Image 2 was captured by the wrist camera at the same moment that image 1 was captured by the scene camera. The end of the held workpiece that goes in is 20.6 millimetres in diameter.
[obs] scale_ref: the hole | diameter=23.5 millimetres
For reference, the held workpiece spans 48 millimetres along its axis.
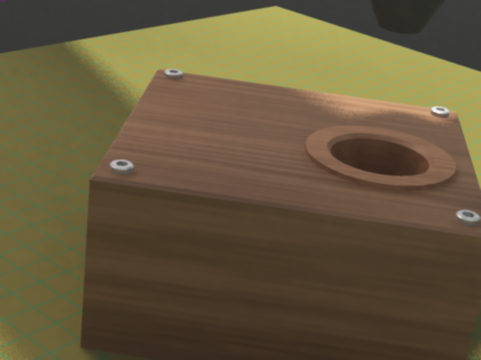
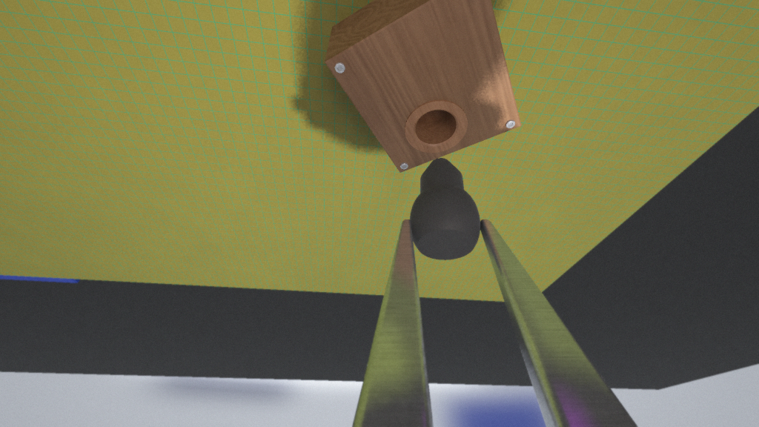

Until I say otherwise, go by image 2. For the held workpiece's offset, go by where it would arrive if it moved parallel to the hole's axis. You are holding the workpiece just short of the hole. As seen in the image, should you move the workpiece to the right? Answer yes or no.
Yes
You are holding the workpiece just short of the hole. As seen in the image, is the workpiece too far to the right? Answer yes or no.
No
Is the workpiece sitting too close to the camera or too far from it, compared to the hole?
Too close
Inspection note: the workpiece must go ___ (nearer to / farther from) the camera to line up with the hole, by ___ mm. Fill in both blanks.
Farther from, 0.8 mm
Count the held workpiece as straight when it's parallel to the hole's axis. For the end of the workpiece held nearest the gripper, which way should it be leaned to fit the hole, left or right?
right
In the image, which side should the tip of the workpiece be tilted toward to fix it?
Left
